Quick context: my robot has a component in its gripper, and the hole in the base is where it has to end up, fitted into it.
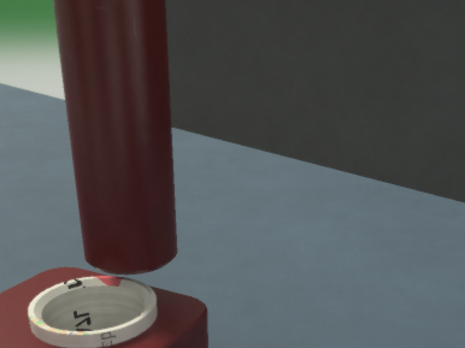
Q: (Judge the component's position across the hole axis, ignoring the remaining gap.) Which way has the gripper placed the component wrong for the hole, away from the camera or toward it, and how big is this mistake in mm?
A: Away from the camera, 14.2 mm.
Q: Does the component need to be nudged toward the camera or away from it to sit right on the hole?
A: Toward it
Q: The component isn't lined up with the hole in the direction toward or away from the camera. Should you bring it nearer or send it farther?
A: Nearer
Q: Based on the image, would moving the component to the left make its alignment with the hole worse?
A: No
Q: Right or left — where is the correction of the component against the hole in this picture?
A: Left
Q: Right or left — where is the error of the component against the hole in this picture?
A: Right
